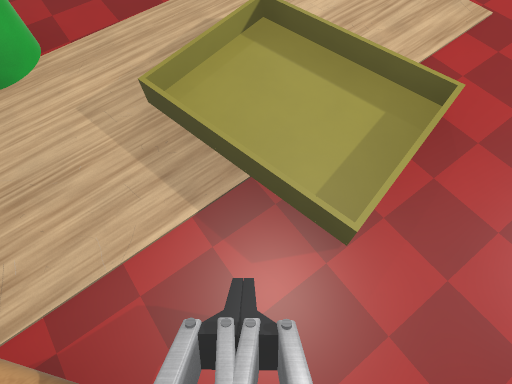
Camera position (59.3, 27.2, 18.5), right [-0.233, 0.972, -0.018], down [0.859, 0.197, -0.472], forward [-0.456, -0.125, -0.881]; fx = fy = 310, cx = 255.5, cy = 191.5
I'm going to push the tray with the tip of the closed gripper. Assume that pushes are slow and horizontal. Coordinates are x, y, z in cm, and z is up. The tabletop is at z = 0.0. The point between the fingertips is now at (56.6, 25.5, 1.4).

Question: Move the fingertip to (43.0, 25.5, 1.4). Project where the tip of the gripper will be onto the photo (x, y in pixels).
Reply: (289, 106)

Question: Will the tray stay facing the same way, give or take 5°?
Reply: Yes

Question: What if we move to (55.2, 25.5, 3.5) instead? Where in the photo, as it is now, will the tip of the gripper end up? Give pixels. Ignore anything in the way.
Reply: (248, 258)

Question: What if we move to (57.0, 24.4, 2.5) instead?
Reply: (218, 292)

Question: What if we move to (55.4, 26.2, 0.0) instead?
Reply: (260, 279)

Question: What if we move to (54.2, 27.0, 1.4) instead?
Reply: (279, 258)

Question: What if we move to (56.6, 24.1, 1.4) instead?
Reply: (218, 287)
